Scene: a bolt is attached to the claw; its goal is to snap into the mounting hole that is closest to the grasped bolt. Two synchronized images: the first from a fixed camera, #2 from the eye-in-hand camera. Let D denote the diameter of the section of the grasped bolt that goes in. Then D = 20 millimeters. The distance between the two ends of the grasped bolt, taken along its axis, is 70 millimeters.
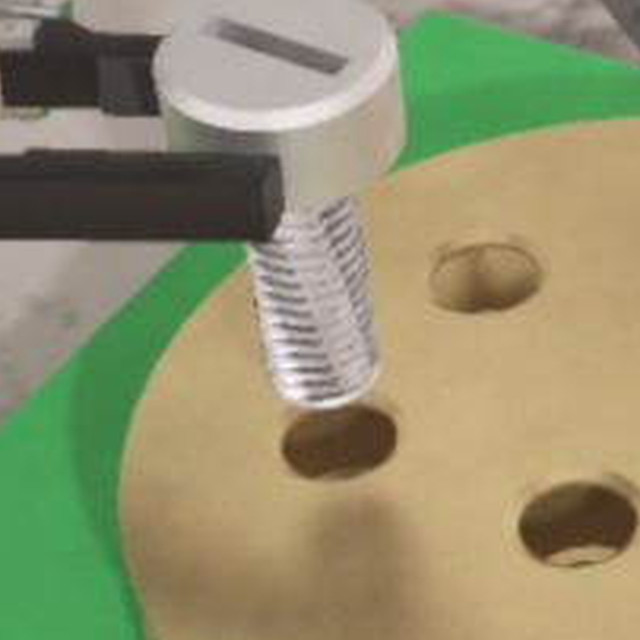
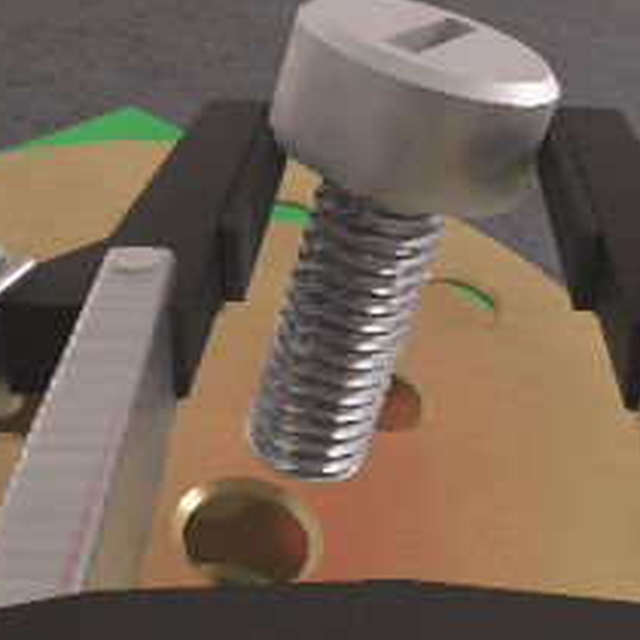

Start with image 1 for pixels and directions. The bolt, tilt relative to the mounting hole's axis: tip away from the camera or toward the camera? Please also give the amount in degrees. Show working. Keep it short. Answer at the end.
If it were straight, the bolt would be seen about 49° from end-on
It's seen about 48° from end-on
Its tail end leans 49 - 48 = 1° toward the camera, so its tip points away from the camera
Final answer: away, 1°

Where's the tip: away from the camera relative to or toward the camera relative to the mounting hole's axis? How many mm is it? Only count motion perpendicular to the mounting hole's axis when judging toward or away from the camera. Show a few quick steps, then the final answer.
Image 1: tip at (324, 372), mounting hole at (338, 434)
Image 2: tip at (302, 444), mounting hole at (248, 532)
Let g be the gap along the axis, d the offset away from image 1's camera, and s the offset to the right in image 1
s ≈ -0.4 mm
In image 1 it looks 10.9 mm out along the axis: 0.74 g + 0.67 d = 10.9
In image 2 it looks 4.4 mm across the axis (right is positive): -0.93 d - 0.36 s = 4.4
Solving: g = 18.9 mm, d = -4.6 mm
Final answer: toward, 4.6 mm
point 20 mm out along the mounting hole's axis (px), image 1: (321, 350)
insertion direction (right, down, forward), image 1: [0.03, 0.74, 0.67]
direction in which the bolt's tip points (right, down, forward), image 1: [0.00, 0.73, 0.68]
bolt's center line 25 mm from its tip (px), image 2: (345, 310)
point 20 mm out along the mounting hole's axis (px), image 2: (276, 435)
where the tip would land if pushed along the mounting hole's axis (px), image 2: (275, 534)
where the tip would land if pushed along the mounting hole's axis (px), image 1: (339, 451)

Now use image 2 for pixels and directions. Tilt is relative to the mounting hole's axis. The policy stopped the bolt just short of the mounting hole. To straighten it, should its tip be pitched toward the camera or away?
Its tip should be pitched away from the camera.
